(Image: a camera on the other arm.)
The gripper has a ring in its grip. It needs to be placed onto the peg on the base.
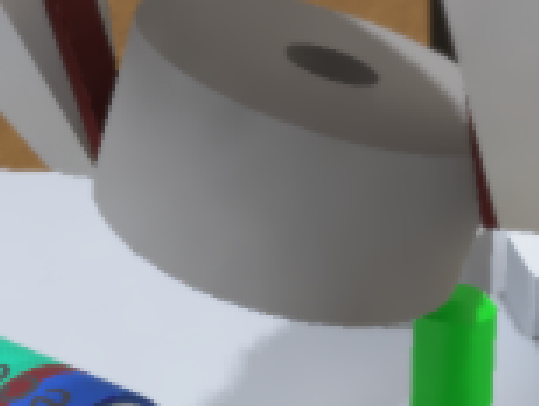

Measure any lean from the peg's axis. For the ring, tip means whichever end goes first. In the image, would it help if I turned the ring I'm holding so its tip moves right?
Yes
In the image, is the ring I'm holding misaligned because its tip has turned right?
No
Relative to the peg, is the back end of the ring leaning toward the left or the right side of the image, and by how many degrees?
Toward the right side, 16 degrees
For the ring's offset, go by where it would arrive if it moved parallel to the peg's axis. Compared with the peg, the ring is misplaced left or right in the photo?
Left
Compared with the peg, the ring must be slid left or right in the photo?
Right
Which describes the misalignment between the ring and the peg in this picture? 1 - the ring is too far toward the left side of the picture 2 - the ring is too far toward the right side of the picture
1
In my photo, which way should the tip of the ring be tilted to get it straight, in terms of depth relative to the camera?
Toward the camera
